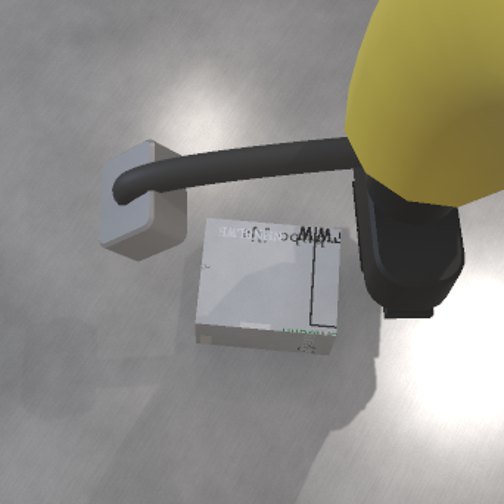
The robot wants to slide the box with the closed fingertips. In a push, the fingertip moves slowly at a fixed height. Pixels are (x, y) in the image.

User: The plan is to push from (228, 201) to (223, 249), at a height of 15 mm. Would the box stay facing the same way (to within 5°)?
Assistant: No

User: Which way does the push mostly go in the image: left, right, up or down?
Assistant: down
